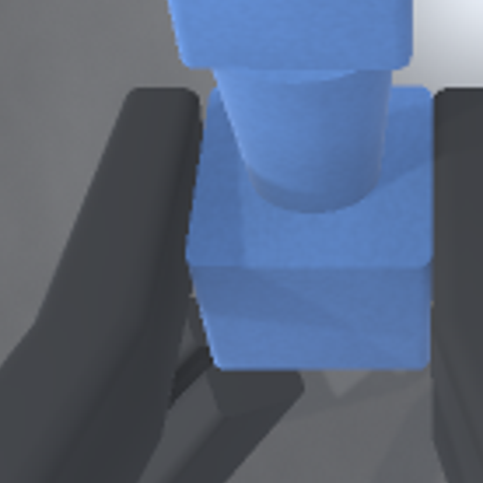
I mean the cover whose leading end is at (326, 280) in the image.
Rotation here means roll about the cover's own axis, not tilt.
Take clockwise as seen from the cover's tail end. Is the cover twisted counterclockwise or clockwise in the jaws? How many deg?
0.0 deg

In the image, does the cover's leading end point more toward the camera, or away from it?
Away
